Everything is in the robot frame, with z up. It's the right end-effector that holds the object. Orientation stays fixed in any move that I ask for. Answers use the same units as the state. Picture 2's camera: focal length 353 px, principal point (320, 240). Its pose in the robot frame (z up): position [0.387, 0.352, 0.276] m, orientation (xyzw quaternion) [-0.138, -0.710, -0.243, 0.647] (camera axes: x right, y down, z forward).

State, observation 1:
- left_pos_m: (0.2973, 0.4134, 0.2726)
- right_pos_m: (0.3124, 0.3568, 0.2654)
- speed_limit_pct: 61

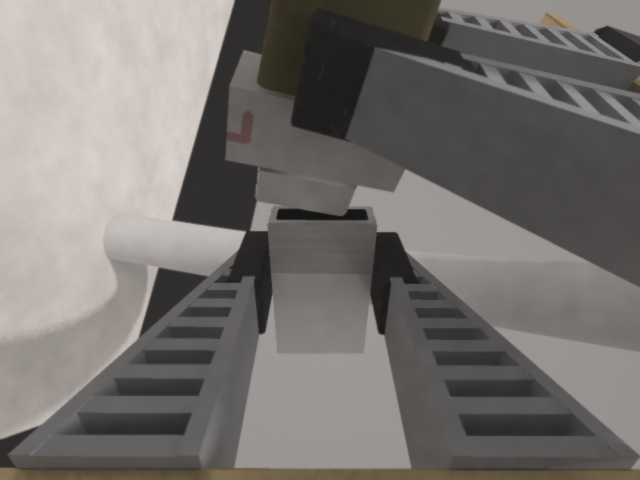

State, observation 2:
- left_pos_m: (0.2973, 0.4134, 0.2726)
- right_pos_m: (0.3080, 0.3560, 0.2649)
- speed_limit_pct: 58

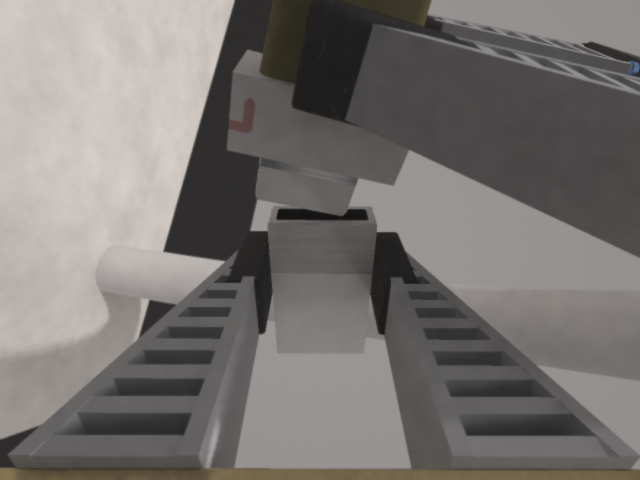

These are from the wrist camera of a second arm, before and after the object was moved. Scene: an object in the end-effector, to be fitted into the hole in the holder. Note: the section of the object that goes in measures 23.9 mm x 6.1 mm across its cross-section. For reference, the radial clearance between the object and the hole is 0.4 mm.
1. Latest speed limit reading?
58%
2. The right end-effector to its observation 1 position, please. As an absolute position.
(0.3124, 0.3568, 0.2654)
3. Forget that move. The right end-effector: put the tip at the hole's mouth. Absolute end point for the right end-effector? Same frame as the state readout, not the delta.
(0.3064, 0.3595, 0.2708)
